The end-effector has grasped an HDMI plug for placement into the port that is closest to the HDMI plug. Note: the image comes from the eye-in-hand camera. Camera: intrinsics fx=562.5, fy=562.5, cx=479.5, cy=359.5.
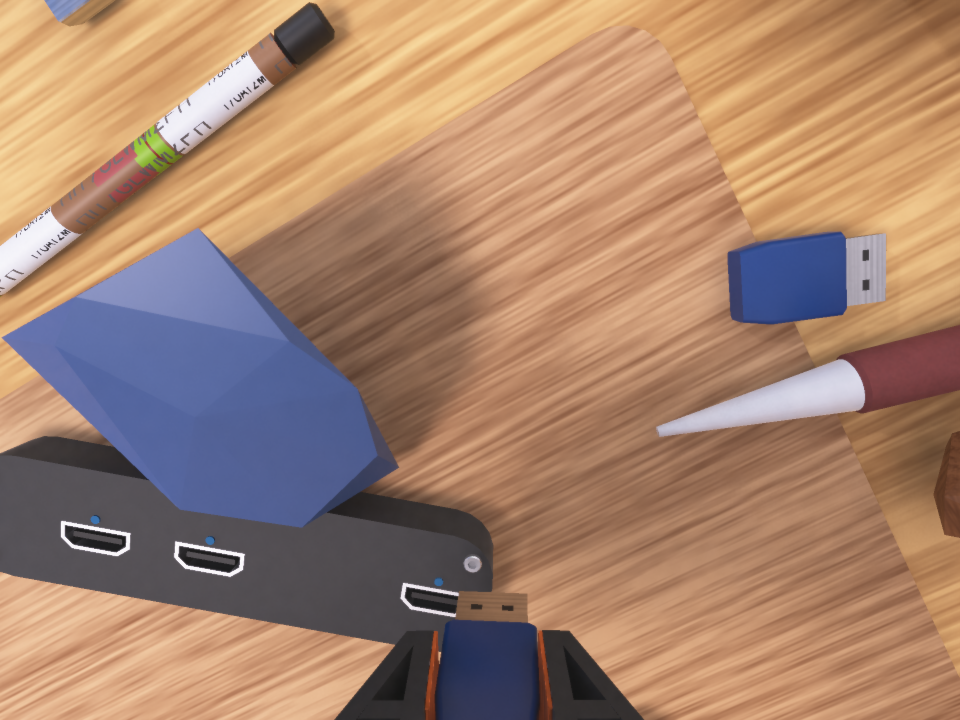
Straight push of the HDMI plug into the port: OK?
No. Swing the HDMI plug's back end 10° toward the camera, pivoting on its tip. Twist it 11° clockwise, as seen from its back end. Shift the HDMI plug 12.5 mm left and 9.3 mm away from the camera. Then guide it straight in.
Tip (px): (493, 599)
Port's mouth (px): (435, 601)
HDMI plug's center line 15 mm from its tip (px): (489, 662)
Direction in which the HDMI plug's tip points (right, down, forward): [0.06, -0.36, 0.93]
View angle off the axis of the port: 36°
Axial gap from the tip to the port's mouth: 10.8 mm
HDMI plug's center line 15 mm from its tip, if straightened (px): (492, 651)
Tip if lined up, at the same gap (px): (429, 633)
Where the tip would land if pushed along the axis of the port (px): (493, 570)
